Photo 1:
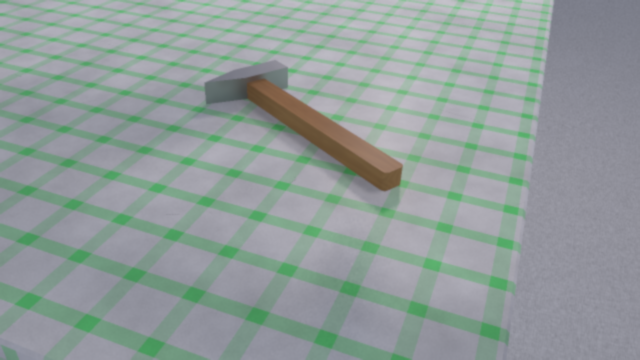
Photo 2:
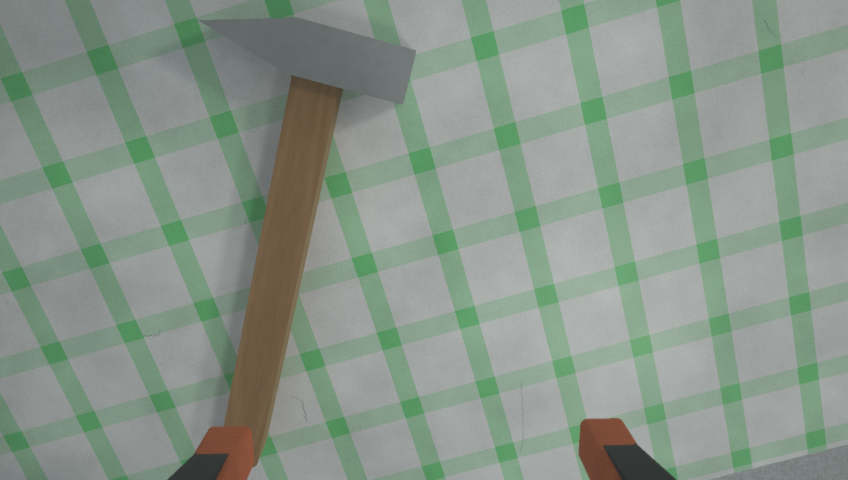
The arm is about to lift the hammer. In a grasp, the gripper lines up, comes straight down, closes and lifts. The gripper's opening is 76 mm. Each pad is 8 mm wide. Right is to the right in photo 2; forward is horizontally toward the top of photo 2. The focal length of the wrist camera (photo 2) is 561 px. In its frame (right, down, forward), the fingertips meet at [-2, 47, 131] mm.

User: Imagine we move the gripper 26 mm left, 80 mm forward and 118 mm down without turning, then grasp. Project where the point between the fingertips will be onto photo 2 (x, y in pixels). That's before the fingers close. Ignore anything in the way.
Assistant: [349, 88]

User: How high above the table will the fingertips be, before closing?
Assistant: 10 mm

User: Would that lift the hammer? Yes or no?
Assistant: Yes

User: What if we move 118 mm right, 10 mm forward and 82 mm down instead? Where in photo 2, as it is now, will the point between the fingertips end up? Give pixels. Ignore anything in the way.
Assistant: [729, 281]

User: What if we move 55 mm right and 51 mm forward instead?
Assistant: [676, 228]

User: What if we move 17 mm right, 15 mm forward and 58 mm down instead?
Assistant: [467, 292]
